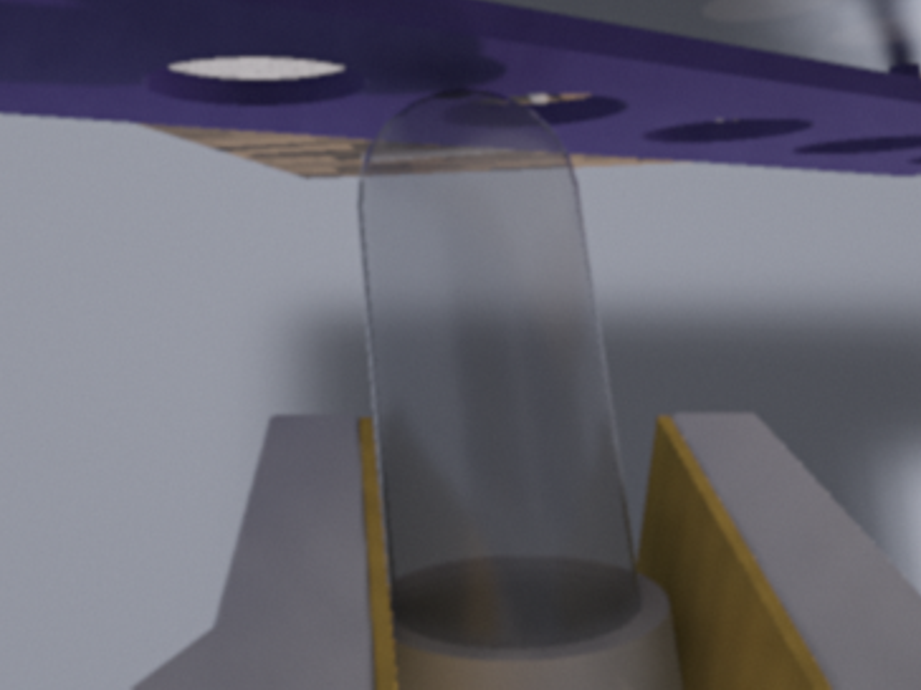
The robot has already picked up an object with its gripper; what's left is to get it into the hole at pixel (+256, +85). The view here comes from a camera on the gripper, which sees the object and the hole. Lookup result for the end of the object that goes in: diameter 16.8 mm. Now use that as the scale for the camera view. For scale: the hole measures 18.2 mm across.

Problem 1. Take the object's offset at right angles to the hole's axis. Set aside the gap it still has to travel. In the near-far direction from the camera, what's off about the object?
It's too near the camera.
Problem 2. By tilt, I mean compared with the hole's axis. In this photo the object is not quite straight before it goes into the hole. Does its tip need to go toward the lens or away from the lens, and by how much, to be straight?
Toward the lens, 2°
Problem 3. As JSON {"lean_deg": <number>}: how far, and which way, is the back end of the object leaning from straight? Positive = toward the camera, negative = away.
{"lean_deg": 2}
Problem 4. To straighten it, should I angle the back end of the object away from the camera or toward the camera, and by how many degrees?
Away from the camera, 2 degrees
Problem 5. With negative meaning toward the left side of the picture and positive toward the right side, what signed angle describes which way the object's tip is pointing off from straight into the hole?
-4°
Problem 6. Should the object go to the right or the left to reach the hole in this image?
The left
